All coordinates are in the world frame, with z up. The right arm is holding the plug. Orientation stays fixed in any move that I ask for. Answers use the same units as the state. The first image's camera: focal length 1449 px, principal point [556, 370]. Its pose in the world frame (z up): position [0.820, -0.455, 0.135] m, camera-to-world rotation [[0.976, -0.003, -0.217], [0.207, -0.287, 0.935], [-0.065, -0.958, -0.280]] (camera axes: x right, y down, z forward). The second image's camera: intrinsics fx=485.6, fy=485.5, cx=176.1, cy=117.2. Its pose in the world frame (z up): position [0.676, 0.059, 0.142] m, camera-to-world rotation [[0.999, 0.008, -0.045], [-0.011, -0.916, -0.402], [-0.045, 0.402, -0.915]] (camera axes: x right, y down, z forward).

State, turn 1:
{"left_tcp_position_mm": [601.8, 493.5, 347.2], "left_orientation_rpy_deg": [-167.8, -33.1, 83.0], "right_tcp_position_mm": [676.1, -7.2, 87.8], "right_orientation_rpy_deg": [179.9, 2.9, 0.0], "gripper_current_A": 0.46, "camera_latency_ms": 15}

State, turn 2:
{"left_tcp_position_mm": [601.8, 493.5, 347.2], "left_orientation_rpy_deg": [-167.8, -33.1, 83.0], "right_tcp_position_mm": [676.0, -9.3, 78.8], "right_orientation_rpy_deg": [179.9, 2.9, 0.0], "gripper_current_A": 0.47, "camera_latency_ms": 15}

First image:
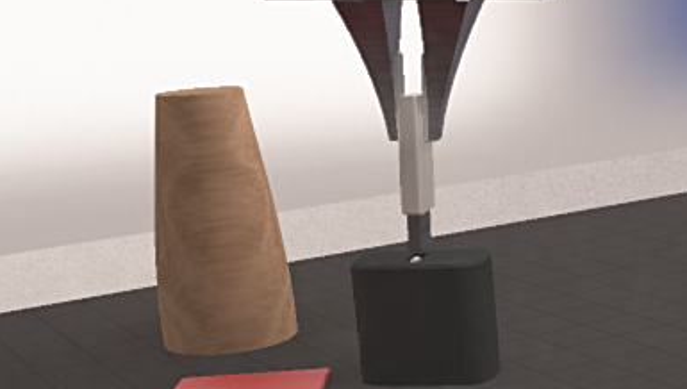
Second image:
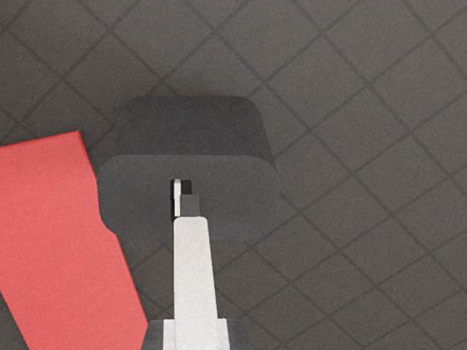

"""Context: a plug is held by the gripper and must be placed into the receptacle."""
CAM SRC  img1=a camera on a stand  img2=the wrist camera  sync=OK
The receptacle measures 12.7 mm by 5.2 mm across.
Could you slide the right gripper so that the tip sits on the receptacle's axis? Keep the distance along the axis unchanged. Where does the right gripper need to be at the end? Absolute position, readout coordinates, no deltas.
[674.0, -8.0, 78.8]
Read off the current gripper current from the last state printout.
0.47 A
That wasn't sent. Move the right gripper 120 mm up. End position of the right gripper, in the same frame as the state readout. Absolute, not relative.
[676.0, -9.3, 198.8]
